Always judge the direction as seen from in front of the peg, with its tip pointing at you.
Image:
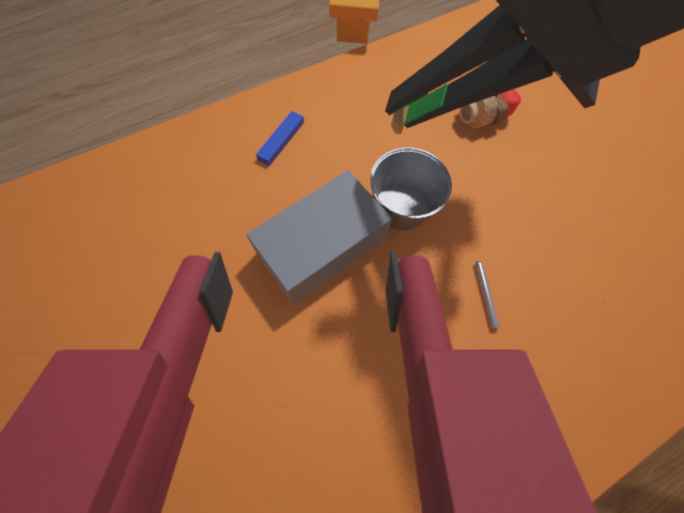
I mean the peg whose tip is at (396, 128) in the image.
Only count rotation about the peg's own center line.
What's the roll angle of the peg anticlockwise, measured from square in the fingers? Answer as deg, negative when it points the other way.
-29
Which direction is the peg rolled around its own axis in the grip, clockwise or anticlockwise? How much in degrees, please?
clockwise, 29°
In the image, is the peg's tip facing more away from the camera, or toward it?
toward
